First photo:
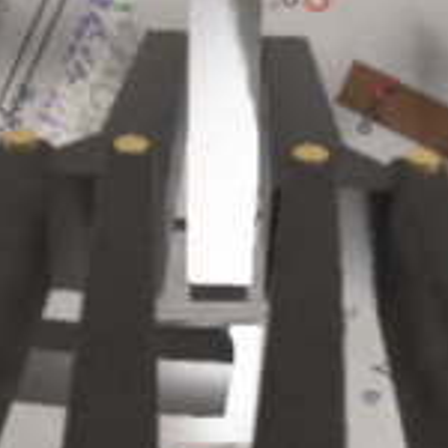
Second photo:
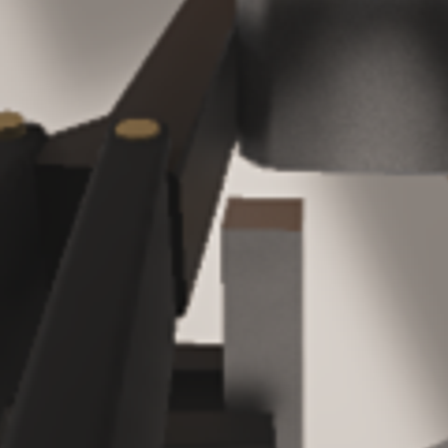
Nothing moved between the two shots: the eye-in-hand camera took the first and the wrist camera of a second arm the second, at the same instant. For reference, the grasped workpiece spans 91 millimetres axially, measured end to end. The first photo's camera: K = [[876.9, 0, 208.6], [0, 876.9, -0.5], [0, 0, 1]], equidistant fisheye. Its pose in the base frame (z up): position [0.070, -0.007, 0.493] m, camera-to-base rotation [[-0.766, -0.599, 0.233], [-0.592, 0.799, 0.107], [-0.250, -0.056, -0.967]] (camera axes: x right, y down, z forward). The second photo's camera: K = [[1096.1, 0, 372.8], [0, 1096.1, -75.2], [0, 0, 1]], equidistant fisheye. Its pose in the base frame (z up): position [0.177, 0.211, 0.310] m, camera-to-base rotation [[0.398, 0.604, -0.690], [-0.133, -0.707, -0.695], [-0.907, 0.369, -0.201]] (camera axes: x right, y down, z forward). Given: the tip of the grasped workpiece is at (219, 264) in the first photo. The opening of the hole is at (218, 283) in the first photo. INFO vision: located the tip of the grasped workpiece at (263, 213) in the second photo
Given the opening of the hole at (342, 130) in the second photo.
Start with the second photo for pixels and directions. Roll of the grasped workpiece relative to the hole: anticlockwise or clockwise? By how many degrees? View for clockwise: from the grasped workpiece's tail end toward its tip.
2° clockwise

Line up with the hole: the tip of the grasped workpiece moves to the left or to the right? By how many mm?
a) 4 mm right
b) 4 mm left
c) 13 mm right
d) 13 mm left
c

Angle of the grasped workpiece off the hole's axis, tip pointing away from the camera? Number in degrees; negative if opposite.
0

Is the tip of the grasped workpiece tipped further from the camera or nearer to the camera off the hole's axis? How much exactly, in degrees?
0°
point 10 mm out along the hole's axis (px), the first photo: (219, 250)
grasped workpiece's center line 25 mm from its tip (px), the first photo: (222, 166)
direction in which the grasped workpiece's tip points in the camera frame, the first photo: [-0.02, 0.95, 0.32]
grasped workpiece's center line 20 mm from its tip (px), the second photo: (264, 318)
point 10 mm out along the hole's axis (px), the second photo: (341, 187)
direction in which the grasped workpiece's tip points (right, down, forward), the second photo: [0.03, -0.99, -0.15]
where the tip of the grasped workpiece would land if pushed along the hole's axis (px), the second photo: (263, 128)
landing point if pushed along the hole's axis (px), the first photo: (217, 316)
